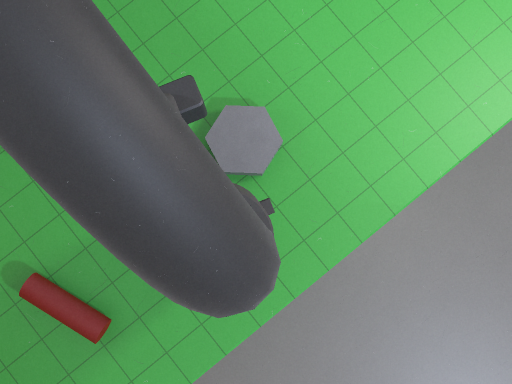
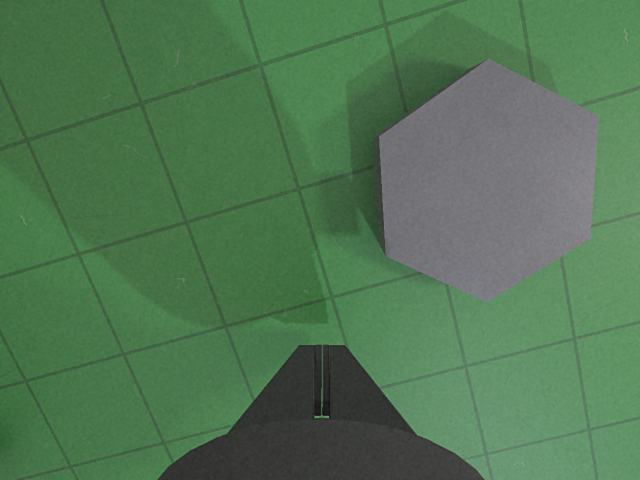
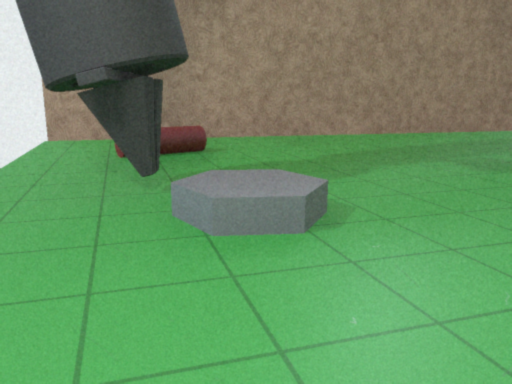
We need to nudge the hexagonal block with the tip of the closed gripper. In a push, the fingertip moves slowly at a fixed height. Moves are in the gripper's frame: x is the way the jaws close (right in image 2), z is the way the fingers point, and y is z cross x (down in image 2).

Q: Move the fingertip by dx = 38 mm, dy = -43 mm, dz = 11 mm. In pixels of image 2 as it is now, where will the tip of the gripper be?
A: [431, 235]

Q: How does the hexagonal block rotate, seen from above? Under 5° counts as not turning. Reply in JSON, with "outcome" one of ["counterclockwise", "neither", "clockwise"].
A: {"outcome": "neither"}

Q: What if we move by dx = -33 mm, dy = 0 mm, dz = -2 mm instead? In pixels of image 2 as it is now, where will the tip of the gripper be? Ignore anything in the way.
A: [232, 354]

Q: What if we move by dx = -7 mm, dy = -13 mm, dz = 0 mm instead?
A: [304, 323]
